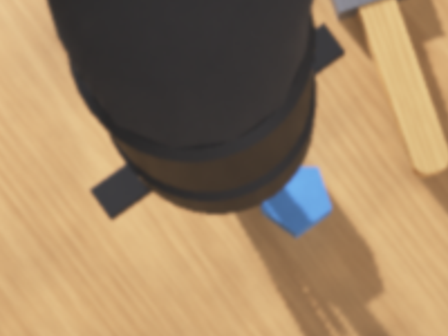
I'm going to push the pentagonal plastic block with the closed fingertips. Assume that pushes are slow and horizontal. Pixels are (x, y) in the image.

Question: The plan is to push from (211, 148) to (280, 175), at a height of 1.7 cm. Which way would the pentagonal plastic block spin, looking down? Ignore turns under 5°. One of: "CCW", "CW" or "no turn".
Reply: CW
